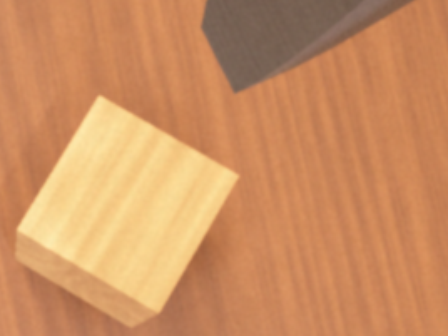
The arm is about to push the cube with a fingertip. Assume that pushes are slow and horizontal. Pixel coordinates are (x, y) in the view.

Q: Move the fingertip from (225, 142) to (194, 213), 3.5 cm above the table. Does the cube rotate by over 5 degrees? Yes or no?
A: Yes

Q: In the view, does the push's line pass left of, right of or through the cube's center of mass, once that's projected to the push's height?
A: Right of it

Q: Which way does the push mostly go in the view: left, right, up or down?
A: down
